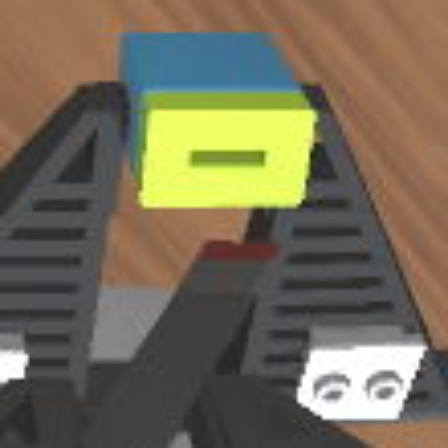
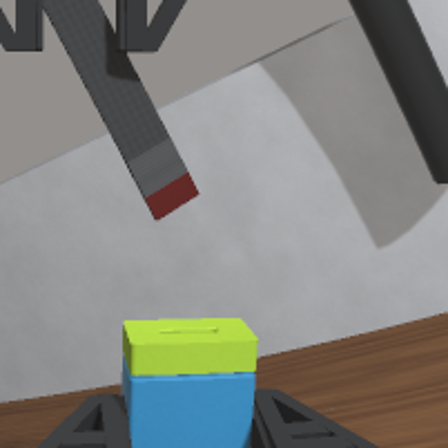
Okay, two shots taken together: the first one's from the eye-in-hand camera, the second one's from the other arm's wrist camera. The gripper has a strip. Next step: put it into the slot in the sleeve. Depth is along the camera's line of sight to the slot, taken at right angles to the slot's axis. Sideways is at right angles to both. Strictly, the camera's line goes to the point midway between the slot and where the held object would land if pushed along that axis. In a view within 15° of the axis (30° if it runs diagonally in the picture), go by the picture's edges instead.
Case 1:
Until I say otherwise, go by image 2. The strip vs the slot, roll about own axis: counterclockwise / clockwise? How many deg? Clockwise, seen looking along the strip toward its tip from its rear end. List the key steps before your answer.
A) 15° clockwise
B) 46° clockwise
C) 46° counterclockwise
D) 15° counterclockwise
Across its tip, its midline runs from (156,220) to (198,194)
Matched to the slot, that would run from (154,220) to (200,194)
So it's rolled about 15° counterclockwise
So: D

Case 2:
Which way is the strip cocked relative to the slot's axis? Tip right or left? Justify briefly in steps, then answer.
Tip at (177,207)
30 mm back along its center line: (85,32)
If it were straight, that would be at (178,9)
The difference has a component of 91.7 px left
At about 6.62 px/mm, that's 91.7 / 6.62 = 13.9 mm
Its rear end leans asin(13.9 / 30) = 28° that way, so its tip points right
So: right

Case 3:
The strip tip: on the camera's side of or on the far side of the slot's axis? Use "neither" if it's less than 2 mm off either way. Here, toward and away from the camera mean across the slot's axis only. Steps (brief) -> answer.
Image 2: tip at (177,207), slot at (188,330)
Image 1: tip at (243,245), slot at (228,158)
Let g be the gap along the axis, d the offset away from image 2's camera, and s the offset to the right in image 2
s ≈ -2.4 mm
In image 2 it looks 18.7 mm out along the axis: 0.96 g + 0.3 d = 18.7
In image 1 it looks 9.0 mm out along the axis: 0.5 g - 0.68 d + 0.53 s = 9.0
Solving: g = 19.7 mm, d = -0.6 mm
So: neither

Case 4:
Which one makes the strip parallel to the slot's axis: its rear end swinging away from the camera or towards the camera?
away

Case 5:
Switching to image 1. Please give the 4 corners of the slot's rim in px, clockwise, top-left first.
(191,151), (266,151), (264,165), (189,166)

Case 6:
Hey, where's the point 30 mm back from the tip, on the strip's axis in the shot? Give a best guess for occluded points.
(146,406)

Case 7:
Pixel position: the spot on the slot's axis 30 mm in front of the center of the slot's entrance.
(288,297)

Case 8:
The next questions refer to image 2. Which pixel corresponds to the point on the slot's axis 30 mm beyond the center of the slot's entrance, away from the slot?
(194,139)

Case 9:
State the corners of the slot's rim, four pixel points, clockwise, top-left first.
(159,329), (215,327), (217,331), (161,333)

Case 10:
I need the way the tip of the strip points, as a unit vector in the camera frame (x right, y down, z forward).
[0.47, 0.88, 0.09]

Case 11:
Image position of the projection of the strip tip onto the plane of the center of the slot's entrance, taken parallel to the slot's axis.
(173,331)

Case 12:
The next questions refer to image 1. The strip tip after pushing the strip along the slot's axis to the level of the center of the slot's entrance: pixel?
(208,159)

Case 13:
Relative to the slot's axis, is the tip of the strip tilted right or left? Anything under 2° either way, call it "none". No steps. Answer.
right

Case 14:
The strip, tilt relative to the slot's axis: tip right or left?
right
